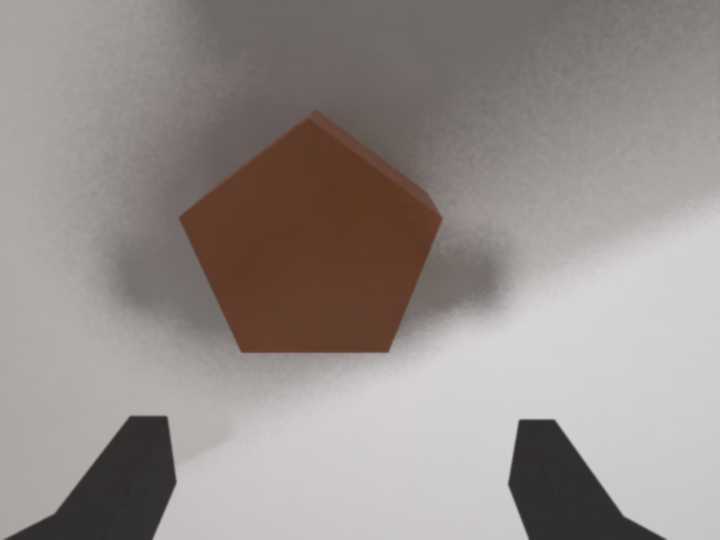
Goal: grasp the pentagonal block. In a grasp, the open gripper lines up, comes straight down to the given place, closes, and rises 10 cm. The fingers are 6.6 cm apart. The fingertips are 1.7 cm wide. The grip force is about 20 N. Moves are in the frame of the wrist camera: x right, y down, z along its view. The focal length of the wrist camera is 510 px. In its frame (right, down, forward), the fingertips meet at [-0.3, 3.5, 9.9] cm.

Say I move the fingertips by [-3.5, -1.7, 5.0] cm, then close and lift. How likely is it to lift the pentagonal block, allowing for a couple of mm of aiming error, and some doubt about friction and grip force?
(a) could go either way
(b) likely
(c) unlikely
c

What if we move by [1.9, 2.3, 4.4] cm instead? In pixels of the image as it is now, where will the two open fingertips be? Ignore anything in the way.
[298, 475] and [533, 477]

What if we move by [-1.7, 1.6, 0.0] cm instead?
[85, 532] and [427, 533]
